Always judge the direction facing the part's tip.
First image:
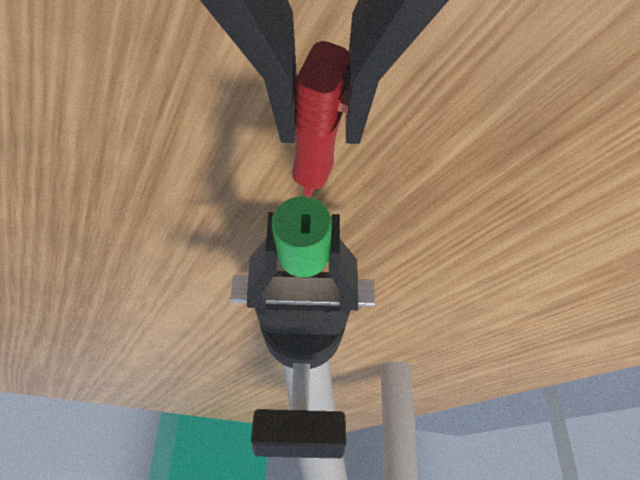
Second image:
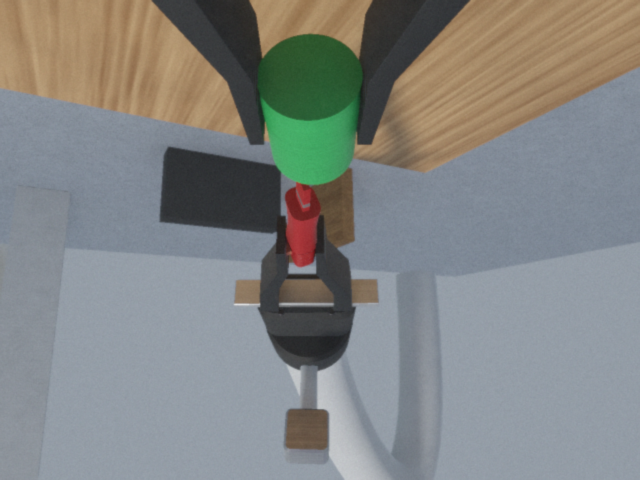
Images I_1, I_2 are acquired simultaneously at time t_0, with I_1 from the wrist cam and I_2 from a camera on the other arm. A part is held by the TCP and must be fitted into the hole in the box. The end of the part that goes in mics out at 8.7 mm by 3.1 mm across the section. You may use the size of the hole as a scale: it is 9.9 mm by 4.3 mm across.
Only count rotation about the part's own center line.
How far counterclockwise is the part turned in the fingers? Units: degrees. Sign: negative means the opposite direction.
21

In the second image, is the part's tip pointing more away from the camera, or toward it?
toward

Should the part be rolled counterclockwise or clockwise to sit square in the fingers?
clockwise
